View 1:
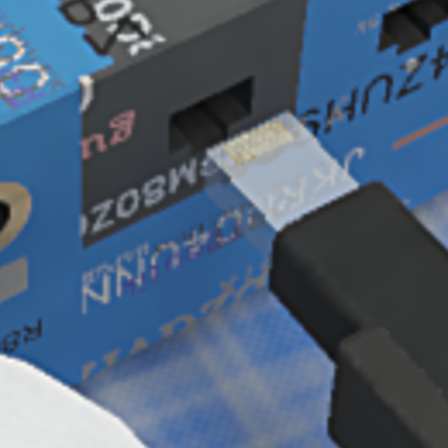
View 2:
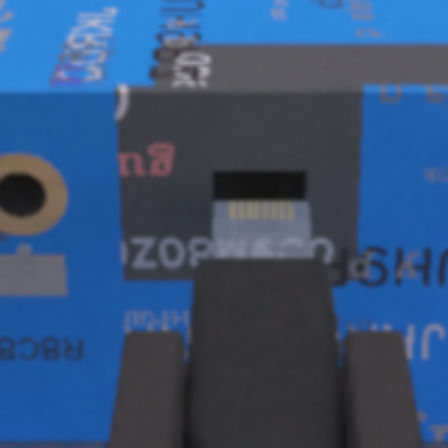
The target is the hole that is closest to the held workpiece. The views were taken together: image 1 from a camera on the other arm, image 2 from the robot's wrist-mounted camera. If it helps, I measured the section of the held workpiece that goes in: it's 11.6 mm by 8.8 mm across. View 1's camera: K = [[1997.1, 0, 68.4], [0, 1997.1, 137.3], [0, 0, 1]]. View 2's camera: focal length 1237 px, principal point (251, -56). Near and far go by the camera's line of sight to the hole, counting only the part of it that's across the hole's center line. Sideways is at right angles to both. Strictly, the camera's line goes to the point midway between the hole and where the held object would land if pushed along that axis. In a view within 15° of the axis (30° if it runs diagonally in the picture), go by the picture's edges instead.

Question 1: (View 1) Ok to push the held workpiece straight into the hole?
Yes. It's lined up and straight, so slide it straight in.
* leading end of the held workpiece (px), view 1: (244, 149)
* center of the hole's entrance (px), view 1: (211, 115)
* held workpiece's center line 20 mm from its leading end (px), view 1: (350, 263)
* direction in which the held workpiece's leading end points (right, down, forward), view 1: [-0.53, -0.62, 0.57]
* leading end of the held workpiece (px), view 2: (261, 223)
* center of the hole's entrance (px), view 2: (259, 194)
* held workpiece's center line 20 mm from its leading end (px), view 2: (262, 325)
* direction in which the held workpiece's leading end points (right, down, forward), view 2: [0.00, -0.35, 0.94]
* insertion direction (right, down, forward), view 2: [0.00, -0.35, 0.94]
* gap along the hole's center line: 6.6 mm
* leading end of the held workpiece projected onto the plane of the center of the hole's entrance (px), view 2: (260, 194)
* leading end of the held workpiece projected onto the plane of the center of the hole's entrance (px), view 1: (212, 114)
